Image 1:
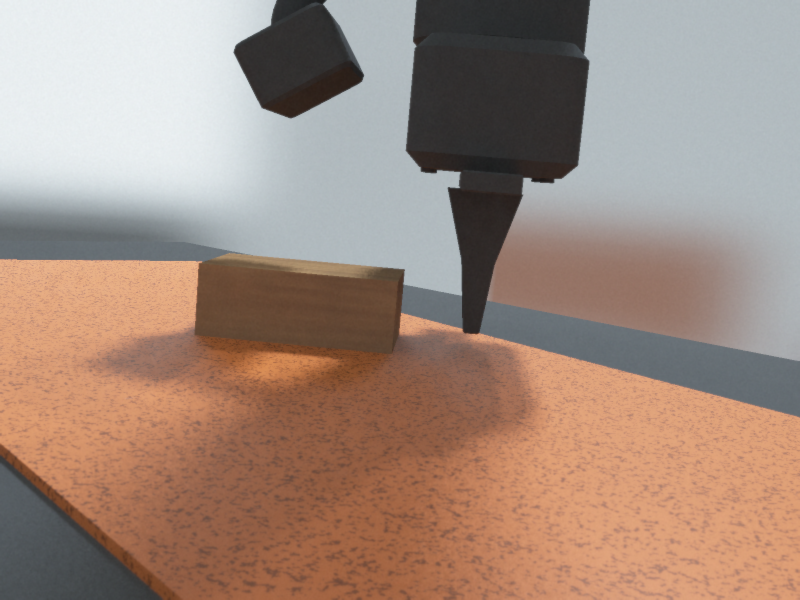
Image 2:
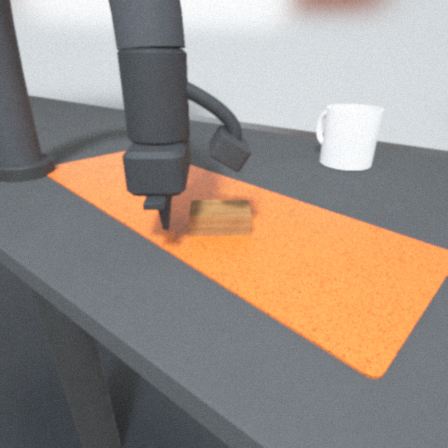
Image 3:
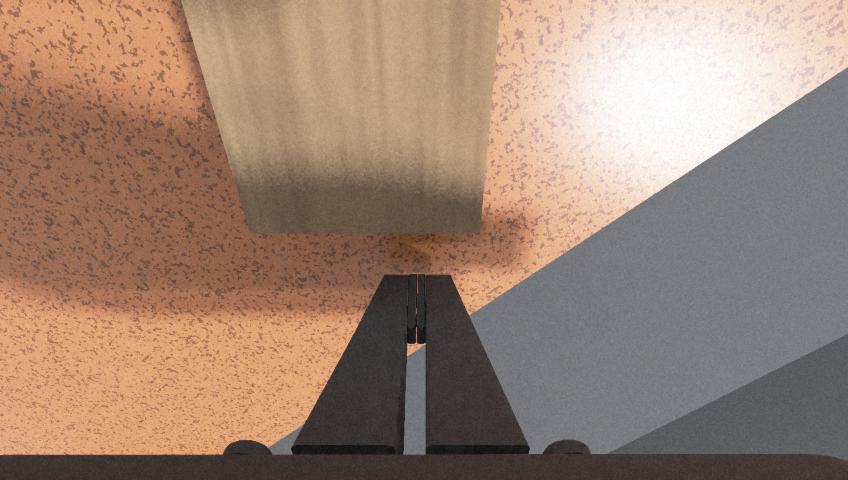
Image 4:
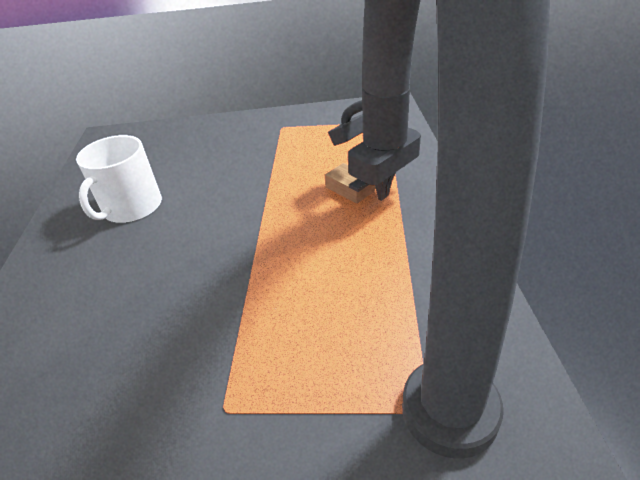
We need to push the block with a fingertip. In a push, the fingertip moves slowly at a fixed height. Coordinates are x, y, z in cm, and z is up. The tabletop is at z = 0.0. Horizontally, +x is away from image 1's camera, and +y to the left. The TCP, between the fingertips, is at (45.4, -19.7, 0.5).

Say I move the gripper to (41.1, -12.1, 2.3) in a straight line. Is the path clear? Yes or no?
No
